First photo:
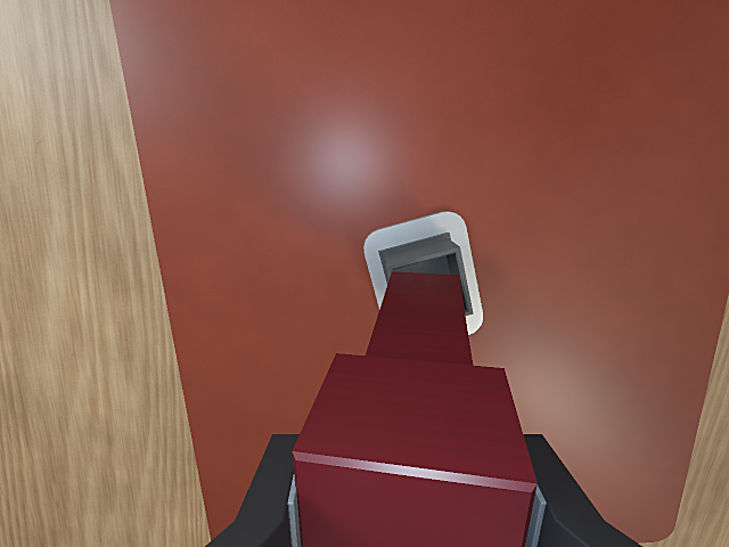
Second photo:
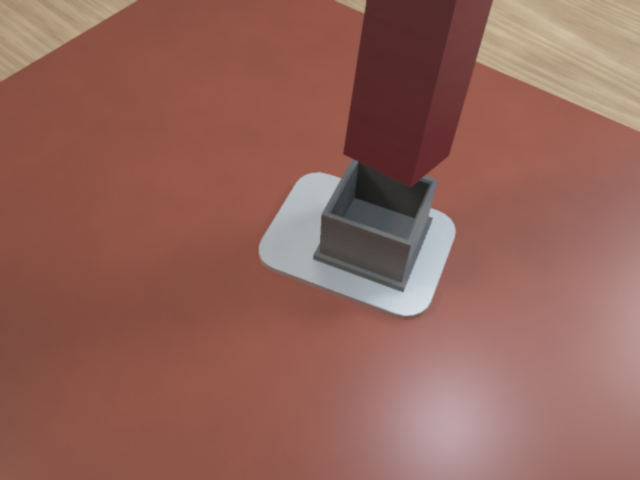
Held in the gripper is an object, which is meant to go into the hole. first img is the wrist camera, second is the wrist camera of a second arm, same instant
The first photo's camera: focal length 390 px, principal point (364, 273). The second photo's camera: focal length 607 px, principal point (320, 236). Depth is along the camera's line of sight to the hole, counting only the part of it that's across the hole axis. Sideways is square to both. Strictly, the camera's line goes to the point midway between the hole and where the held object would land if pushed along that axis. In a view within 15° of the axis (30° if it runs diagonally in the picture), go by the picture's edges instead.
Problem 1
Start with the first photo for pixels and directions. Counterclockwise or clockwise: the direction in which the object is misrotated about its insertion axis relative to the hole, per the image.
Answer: clockwise
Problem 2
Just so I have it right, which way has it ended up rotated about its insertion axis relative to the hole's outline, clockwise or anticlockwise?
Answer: Clockwise
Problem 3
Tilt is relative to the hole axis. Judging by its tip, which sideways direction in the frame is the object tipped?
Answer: Right
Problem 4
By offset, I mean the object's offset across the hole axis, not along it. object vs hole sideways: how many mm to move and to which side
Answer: 6.7 mm, right
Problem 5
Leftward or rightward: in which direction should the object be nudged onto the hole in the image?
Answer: Rightward
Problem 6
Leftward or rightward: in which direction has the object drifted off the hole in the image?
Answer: Leftward
